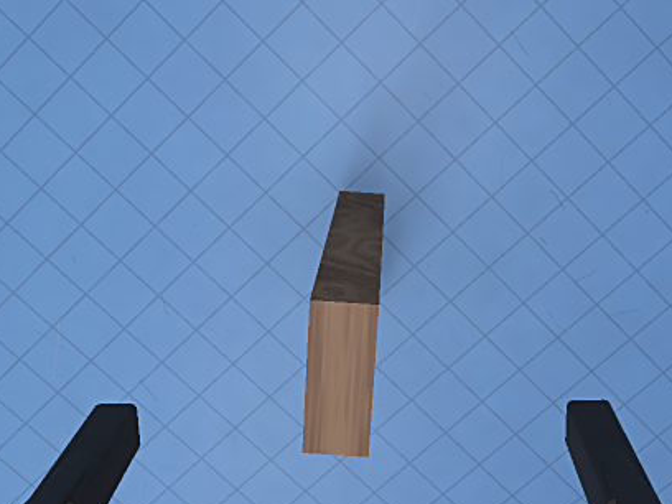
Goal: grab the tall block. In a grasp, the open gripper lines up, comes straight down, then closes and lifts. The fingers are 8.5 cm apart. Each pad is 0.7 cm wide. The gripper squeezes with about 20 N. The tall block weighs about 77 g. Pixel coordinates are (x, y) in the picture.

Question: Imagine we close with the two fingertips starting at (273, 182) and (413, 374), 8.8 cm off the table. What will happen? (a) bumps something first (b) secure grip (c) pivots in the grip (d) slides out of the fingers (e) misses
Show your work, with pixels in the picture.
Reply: Way in: clear.
The fingers overlap it by 3.0 cm from their tips.
They meet a corner or a slope.
That's too steep for friction to hold.
Answer: d
